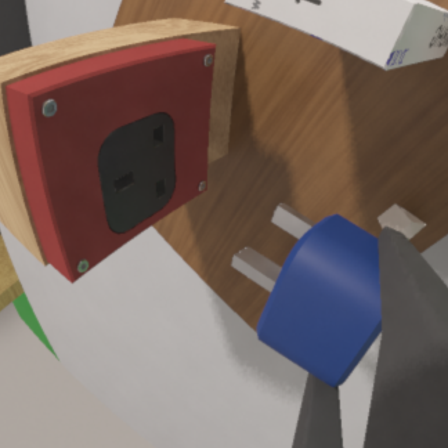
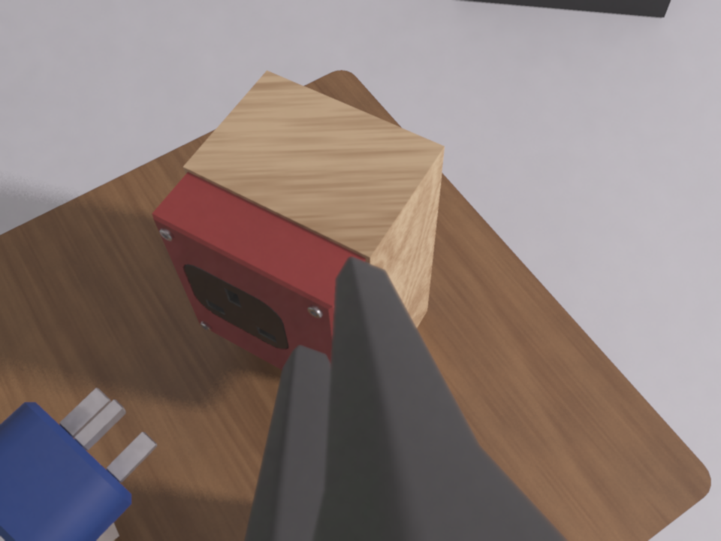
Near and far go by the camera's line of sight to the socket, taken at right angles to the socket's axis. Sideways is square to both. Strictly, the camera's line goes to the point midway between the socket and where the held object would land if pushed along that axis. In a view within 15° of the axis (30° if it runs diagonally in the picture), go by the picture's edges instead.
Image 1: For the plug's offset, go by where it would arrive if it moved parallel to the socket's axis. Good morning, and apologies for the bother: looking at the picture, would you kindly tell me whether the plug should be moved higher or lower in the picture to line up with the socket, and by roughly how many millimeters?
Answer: Higher, by 6 mm

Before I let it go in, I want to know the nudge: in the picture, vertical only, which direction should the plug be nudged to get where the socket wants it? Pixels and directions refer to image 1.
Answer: Up

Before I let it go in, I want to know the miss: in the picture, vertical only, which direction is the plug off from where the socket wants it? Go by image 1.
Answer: Down

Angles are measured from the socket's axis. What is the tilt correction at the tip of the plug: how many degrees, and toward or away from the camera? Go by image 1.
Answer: 6.8° away from the camera

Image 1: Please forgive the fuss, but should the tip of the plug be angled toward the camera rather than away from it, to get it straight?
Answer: No

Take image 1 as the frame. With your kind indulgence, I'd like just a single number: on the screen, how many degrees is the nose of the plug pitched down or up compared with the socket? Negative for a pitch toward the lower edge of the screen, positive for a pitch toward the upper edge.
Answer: +6.8°

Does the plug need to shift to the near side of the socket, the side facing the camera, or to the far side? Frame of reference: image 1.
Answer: near
